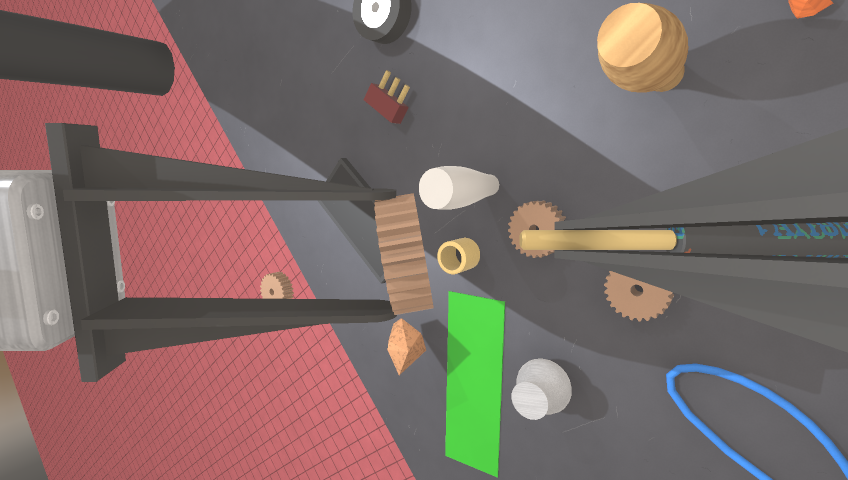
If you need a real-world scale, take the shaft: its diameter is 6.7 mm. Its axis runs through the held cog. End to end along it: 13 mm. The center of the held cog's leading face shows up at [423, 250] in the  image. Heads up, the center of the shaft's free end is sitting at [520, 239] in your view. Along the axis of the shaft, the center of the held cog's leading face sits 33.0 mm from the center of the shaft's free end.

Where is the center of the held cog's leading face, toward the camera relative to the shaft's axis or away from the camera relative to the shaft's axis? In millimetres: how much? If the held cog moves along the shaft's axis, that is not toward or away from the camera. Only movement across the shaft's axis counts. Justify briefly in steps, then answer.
Leading end at [423, 250], shaft at [520, 239]
Gap along the axis ≈ 33.0 mm
Pushed straight on, it lands at [517, 250]
Its miss has a component of 3.0 px away from the camera
Scale that way ≈ 0.63 px/mm
Offset = 3.0 / 0.63 = 4.8 mm
Answer: away, 4.8 mm

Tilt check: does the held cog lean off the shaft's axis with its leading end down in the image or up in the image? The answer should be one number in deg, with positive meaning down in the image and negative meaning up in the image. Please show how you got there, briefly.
Leading end at [423, 250]
10 mm back along its center line: [395, 255]
If it were straight, that would be at [394, 250]
The difference has a component of 4.9 px down in the image
At about 2.87 px/mm, that's 4.9 / 2.87 = 1.7 mm
Its rear end leans asin(1.7 / 10) = 10° that way, so its leading end points up in the image
Answer: -10

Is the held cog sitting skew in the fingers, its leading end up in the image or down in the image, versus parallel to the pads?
up
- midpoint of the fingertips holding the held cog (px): [396, 253]
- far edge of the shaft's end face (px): [519, 240]
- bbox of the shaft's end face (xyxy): [519, 233, 522, 246]
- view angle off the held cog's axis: 90 deg
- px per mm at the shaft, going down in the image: 2.9
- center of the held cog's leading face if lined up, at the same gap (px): [423, 239]
